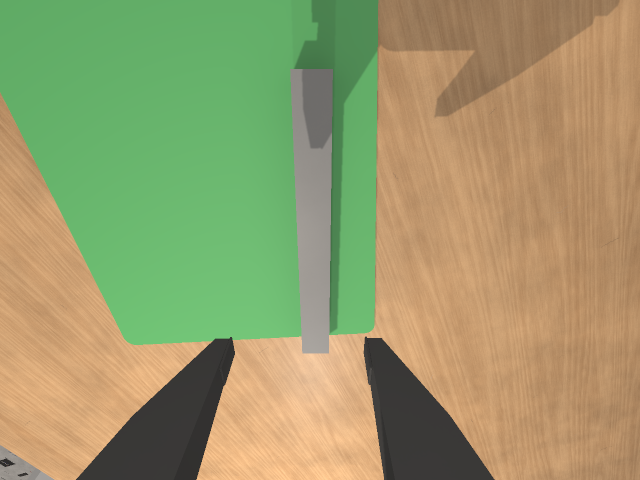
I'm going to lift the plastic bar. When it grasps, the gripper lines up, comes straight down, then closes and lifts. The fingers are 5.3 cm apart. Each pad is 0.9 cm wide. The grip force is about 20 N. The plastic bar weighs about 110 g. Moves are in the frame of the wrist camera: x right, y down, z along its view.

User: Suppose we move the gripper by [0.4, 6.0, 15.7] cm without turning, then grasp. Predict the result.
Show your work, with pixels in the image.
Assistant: Open fingertips: [285, 352] and [343, 352]
Their height above the table: 1.5 cm
Way in: clear.
Between the pads: nothing. They close 0.3 cm to the side of it.
Answer: The fingers miss it, and close on air.
